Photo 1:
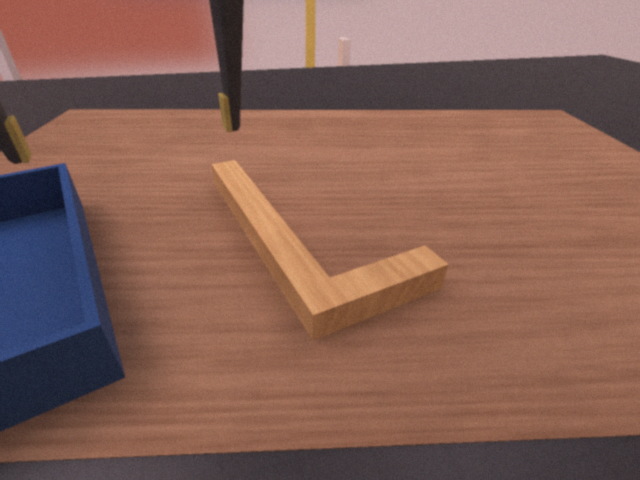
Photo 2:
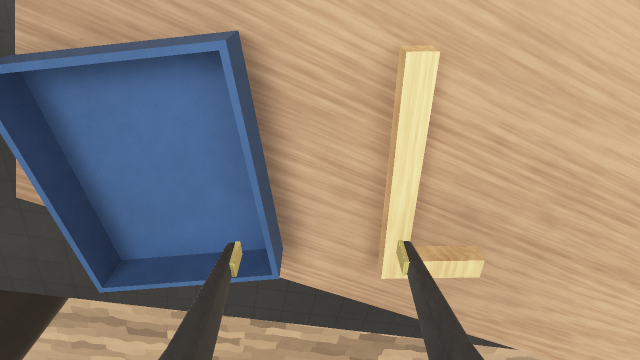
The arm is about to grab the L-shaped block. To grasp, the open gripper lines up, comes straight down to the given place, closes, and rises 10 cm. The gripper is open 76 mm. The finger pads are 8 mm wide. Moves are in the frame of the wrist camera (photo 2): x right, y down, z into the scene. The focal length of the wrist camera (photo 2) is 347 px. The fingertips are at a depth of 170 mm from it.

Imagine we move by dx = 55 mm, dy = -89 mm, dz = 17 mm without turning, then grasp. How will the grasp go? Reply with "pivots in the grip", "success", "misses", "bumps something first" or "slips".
success

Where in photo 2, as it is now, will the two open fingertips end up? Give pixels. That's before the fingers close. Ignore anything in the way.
(350, 75) and (491, 74)

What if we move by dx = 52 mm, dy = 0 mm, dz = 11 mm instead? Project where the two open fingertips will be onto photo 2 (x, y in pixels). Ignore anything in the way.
(345, 243) and (490, 241)

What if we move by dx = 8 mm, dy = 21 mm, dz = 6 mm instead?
(260, 286) and (410, 285)
